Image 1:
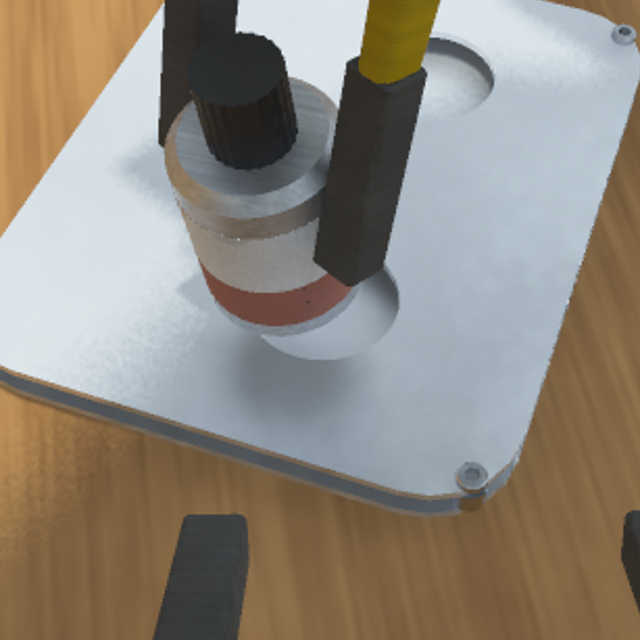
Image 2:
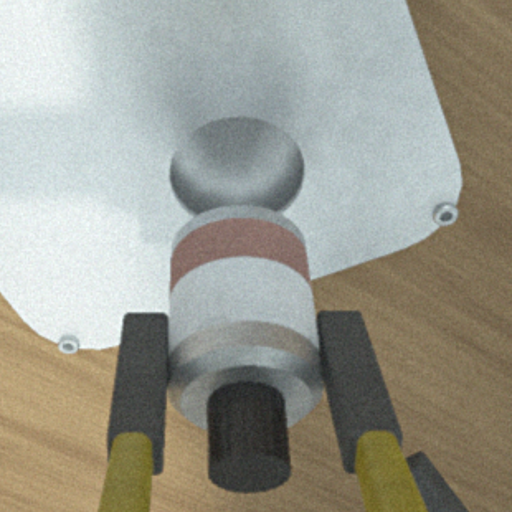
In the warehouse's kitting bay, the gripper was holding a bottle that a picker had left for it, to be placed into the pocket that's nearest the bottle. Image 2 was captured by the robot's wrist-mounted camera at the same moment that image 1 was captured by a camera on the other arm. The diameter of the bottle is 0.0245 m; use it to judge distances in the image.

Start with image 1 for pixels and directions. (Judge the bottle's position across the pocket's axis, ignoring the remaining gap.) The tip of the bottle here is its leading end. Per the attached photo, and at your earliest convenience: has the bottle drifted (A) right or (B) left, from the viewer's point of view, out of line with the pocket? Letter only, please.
B

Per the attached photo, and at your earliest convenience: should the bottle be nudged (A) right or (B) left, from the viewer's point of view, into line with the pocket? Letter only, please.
A

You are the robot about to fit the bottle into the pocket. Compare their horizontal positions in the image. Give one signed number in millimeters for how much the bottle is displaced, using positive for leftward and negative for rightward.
+5.5 mm

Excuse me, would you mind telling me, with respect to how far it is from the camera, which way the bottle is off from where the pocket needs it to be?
Too near the camera

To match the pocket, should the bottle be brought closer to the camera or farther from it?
Farther

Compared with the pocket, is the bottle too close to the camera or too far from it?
Too close

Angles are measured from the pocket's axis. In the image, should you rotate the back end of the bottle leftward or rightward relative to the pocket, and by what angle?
Rightward, 6°

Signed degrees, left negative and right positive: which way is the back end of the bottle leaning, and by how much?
-6°

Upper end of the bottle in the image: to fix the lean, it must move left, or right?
right

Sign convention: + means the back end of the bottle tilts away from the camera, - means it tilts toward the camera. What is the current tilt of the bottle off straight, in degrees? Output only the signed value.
-6
